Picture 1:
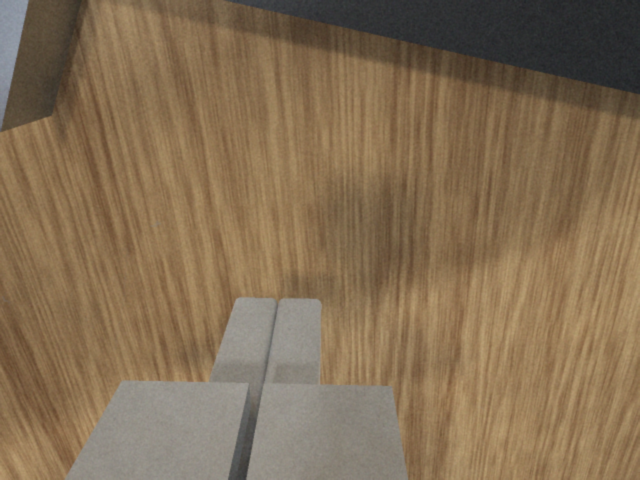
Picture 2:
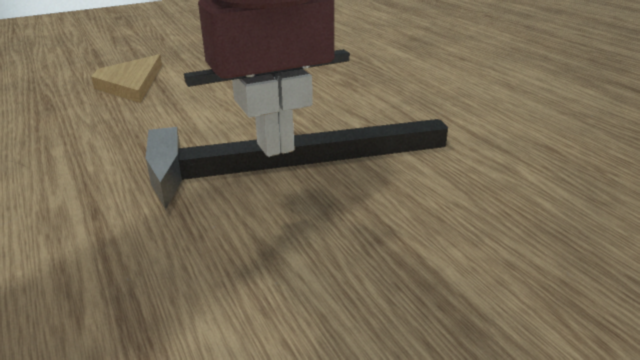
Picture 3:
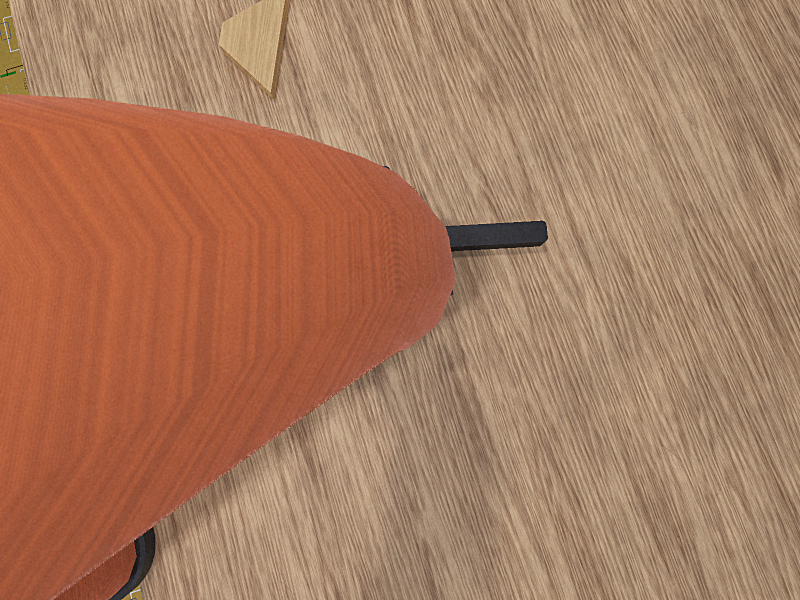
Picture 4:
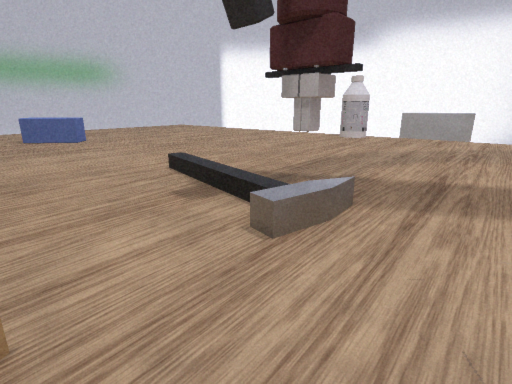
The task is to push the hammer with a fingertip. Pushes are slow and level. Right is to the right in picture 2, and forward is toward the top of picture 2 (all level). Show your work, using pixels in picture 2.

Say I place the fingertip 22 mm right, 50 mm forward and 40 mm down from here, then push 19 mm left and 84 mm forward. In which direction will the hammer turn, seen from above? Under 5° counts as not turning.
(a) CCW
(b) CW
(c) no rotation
Center of mass: (186, 158)
Path: (312, 163) to (292, 119)
Looking along the push, its line passes 94 mm right of the center of mass.
Pushing on the right turns it counterclockwise.
Answer: a
